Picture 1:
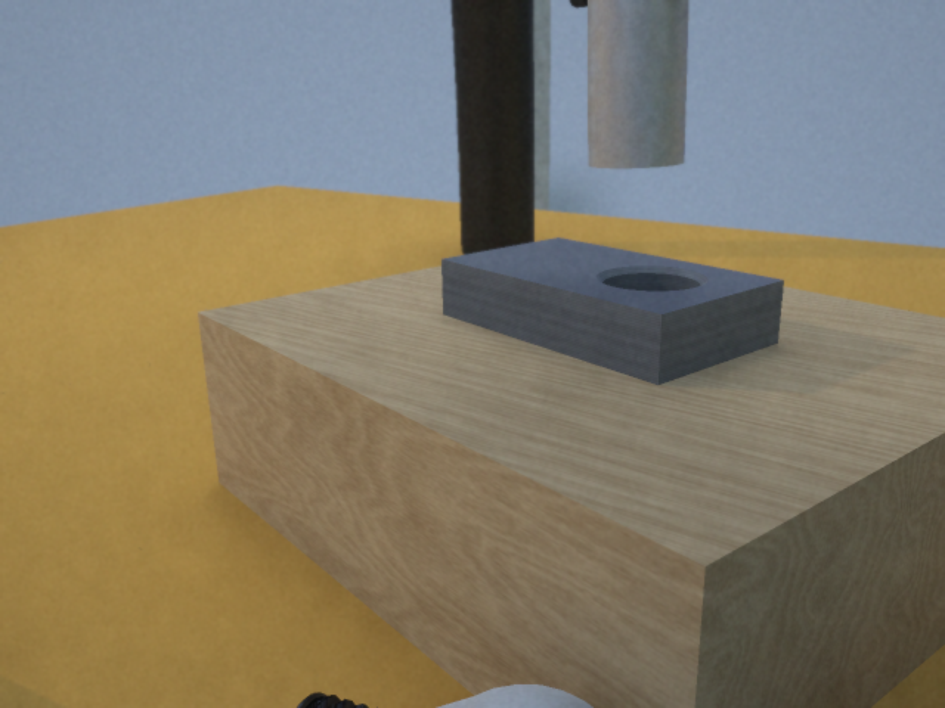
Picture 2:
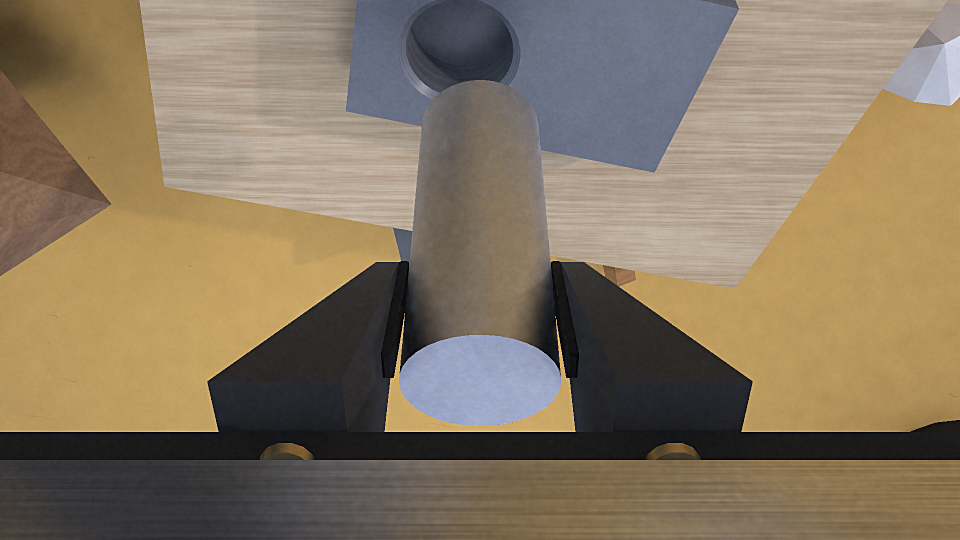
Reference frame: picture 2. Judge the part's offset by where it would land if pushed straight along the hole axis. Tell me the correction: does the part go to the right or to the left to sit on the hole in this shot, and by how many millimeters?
To the left, 5.3 millimeters
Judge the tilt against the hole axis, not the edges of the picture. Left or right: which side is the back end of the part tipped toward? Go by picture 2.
Right
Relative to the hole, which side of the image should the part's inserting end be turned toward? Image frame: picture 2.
Right
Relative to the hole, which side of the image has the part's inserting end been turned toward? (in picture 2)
Left
